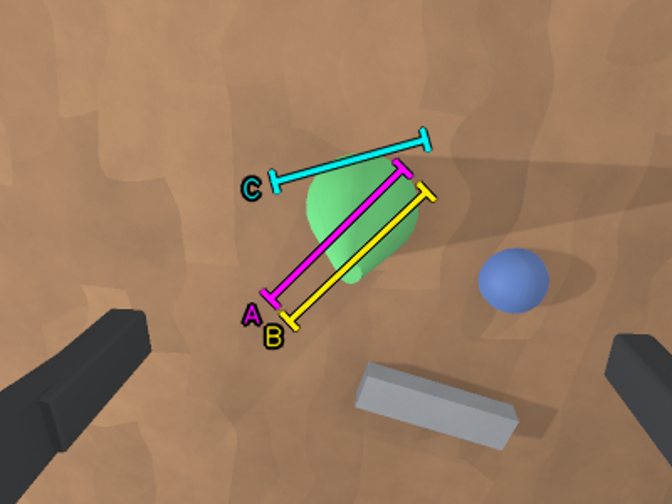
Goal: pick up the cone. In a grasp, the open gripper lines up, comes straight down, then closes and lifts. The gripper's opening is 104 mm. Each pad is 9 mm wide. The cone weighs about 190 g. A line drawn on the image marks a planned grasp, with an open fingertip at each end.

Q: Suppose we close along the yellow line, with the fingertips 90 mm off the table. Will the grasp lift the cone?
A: Yes
